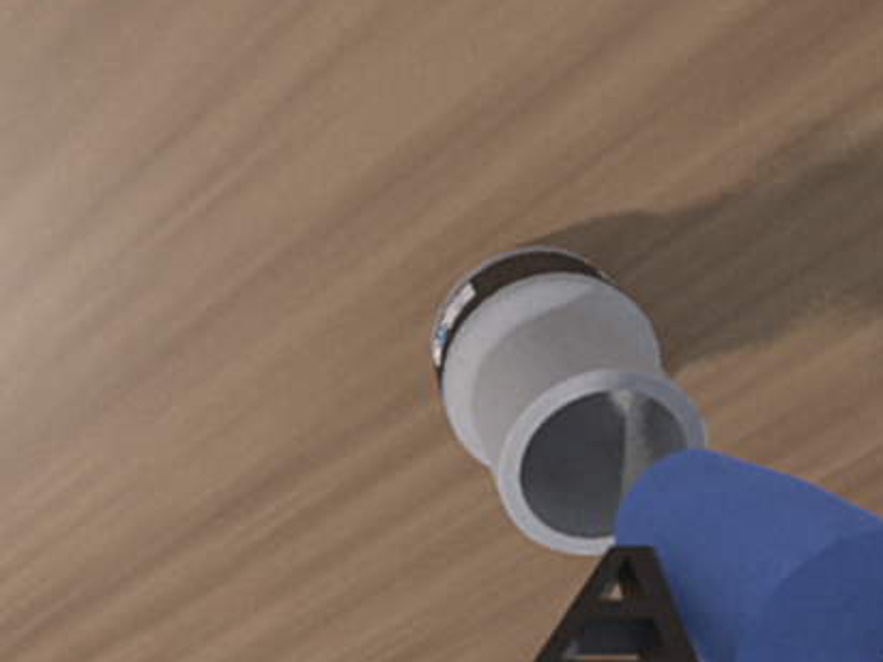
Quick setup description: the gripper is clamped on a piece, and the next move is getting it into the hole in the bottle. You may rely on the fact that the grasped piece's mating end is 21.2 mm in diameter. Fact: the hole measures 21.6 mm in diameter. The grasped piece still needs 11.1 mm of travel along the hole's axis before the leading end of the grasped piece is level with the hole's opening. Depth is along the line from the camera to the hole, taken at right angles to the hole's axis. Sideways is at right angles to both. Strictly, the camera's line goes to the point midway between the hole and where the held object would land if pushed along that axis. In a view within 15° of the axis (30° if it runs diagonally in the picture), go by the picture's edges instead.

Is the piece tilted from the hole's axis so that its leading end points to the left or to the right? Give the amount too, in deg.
Left, 13.9°

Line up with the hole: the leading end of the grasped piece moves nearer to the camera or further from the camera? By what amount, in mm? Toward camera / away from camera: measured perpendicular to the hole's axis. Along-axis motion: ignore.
Nearer, 3.7 mm

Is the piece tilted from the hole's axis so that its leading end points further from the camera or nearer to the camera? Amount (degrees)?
Nearer, 11.8°

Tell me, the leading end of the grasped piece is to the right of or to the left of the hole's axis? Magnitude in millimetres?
Right, 4.3 mm
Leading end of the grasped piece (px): x=674, y=511
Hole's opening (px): x=602, y=468
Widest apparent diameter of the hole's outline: 173 px
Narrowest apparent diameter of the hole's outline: 143 px
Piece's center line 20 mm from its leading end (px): x=799, y=603
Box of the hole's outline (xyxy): [519, 389, 687, 539]
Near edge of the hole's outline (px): x=561, y=406
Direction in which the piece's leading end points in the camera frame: [-0.29, -0.48, 0.83]
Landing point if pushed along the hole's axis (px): x=645, y=470
